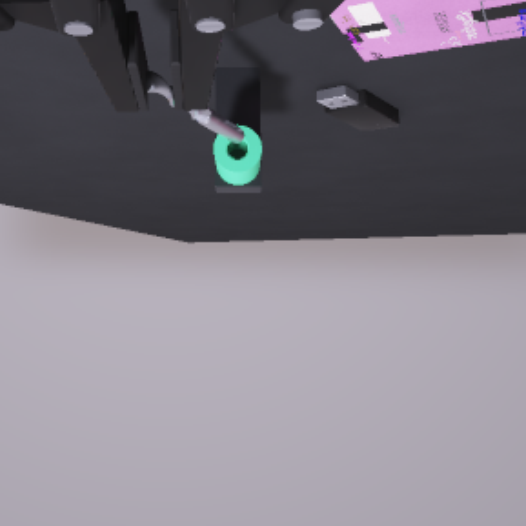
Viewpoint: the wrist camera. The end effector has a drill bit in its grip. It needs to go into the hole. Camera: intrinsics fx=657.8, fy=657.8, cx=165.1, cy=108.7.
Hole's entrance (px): (237,148)
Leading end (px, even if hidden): (237,136)
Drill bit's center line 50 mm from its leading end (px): (159,87)
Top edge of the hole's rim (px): (237,138)
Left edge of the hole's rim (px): (227,148)
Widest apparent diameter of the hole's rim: 20 px
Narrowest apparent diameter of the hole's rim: 20 px
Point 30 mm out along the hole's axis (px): (236,122)
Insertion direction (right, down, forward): [0.11, 0.29, 0.95]
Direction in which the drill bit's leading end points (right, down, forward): [0.46, 0.26, 0.85]

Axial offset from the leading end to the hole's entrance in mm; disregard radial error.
Hard to tell from nearly end-on: probably 0 to 17 mm. A side view would settle it.
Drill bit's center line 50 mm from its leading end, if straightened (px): (235,81)
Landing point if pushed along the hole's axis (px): (237,141)
